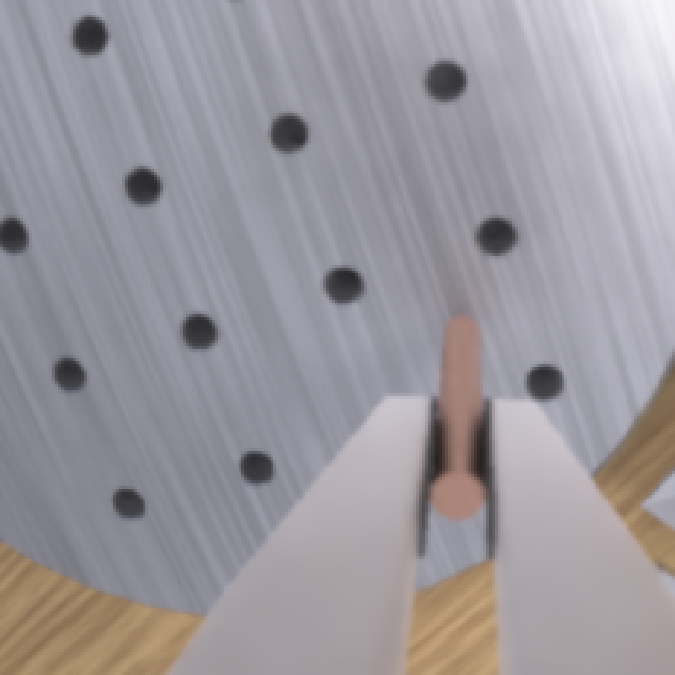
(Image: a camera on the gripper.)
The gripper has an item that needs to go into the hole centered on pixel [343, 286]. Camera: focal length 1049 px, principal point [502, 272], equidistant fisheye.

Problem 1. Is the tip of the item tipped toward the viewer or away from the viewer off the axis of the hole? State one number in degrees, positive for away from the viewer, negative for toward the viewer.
0

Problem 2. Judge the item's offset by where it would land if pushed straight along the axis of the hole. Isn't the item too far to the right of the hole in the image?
Yes

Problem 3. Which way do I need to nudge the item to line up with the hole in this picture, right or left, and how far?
Left, 20.0 mm

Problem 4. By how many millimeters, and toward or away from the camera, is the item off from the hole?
2.8 mm away from the camera.

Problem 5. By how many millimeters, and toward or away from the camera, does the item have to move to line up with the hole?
2.8 mm toward the camera.
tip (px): [462, 333]
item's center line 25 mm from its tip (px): [460, 391]
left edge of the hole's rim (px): [324, 282]
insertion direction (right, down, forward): [-0.02, -0.26, 0.97]
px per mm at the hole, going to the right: 6.3
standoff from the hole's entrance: 1.0 mm
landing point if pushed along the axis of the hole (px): [462, 331]
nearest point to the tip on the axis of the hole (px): [342, 288]
